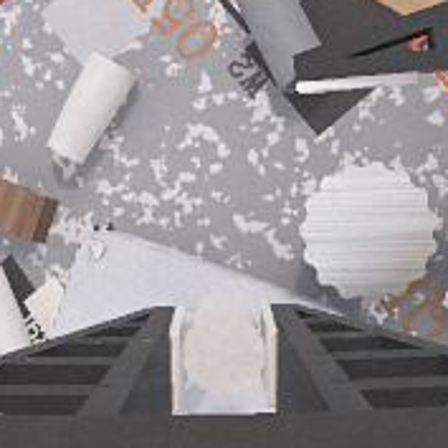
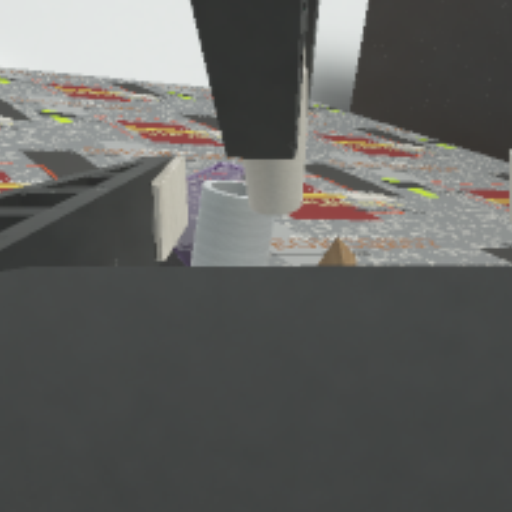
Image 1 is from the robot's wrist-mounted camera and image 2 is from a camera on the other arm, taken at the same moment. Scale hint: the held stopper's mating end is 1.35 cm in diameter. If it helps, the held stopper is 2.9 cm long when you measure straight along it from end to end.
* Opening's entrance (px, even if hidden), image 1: (135, 365)
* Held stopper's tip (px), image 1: (222, 319)
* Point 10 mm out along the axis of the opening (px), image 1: (119, 370)
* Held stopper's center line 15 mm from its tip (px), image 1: (223, 335)
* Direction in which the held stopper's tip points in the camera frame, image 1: [0.10, -0.13, 0.99]
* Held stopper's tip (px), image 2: (275, 203)
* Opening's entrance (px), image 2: (240, 189)
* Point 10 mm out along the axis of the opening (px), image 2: (247, 147)
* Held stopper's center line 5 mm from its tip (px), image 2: (274, 181)
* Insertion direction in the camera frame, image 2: [-0.15, 0.98, 0.10]
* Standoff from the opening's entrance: 2.6 mm
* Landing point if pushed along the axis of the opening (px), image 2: (273, 215)
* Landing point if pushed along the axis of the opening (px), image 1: (225, 318)

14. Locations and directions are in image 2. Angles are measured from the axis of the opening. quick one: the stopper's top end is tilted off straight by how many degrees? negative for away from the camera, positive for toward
+13°

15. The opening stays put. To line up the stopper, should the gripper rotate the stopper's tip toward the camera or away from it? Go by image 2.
Rotate the tip 13° toward the camera.

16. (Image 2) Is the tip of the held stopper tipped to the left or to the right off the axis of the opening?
Right

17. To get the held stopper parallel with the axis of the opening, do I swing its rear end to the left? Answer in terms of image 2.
No

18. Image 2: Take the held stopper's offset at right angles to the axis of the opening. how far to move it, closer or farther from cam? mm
farther, 20.8 mm

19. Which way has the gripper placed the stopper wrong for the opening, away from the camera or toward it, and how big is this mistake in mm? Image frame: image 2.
Toward the camera, 20.8 mm.

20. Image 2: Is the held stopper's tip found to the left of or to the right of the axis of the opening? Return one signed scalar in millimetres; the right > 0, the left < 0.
8.0

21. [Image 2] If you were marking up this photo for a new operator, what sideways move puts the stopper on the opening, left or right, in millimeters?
Left, 8.0 mm

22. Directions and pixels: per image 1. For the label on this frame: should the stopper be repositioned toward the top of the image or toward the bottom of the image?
Bottom

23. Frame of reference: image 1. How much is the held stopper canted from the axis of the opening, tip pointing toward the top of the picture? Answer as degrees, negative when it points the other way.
13
